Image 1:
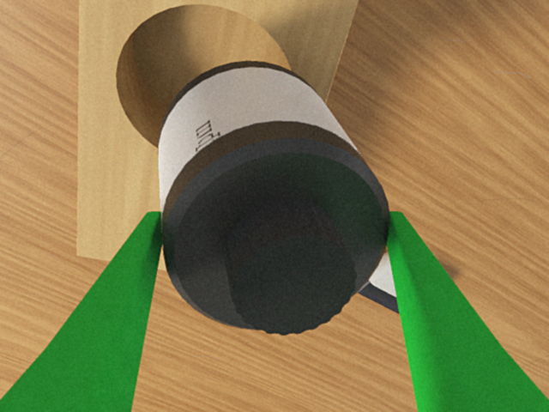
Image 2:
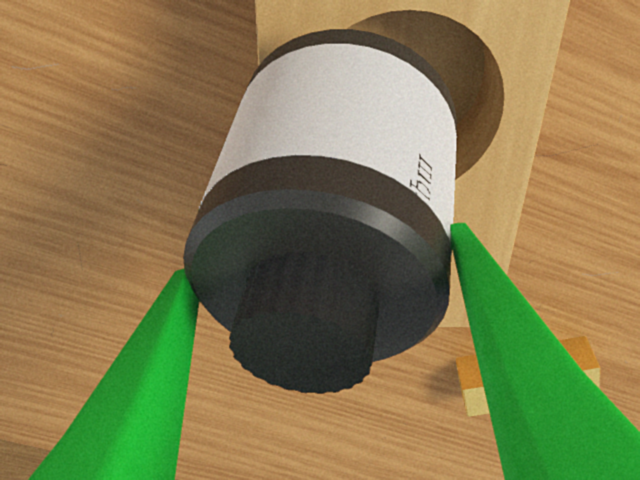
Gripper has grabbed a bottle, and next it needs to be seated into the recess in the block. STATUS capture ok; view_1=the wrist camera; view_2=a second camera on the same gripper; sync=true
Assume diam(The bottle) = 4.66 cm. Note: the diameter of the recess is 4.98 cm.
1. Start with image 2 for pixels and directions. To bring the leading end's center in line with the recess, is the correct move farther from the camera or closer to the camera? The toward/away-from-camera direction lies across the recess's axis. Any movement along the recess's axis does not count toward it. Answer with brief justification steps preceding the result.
Image 2: leading end at (349, 119), recess at (400, 112)
Image 1: leading end at (245, 142), recess at (205, 92)
Let g be the gap along the axis, d the offset away from image 2's camera, and s the offset to the right in image 2
s ≈ -11.9 mm
In image 2 it looks -1.4 mm out along the axis: 0.46 g + 0.88 d + 0.07 s = -1.4
In image 1 it looks 10.5 mm out along the axis: 0.49 g - 0.84 d + 0.23 s = 10.5
Solving: g = 13.7 mm, d = -7.8 mm
Answer: farther
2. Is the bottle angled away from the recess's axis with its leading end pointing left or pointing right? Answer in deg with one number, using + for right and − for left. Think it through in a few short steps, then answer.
Leading end at (349, 119)
50 mm back along its center line: (312, 297)
If it were straight, that would be at (365, 262)
The difference has a component of 61.3 px left
At about 5.95 px/mm, that's 61.3 / 5.95 = 10.3 mm
Its tail end leans asin(10.3 / 50) = 12° that way, so its leading end points right
Answer: +12
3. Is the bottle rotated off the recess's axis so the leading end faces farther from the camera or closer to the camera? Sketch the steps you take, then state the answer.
Leading end at (349, 119)
50 mm back along its center line: (312, 297)
If it were straight, that would be at (365, 262)
The difference has a component of 31.1 px farther from the camera
At about 4.57 px/mm, that's 31.1 / 4.57 = 6.8 mm
Its tail end leans asin(6.8 / 50) = 8° that way, so its leading end points closer to the camera
Answer: closer
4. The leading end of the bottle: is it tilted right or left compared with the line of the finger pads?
right
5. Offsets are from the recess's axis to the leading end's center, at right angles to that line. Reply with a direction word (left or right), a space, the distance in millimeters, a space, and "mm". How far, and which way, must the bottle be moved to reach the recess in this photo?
right 11.9 mm
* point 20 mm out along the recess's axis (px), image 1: (196, 130)
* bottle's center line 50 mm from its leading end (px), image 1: (282, 249)
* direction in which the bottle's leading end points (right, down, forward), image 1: [-0.19, -0.51, 0.84]
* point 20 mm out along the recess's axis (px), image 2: (410, 154)
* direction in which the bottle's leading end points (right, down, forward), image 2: [0.16, -0.73, 0.67]
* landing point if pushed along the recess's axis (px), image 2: (346, 93)
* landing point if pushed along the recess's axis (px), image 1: (248, 117)
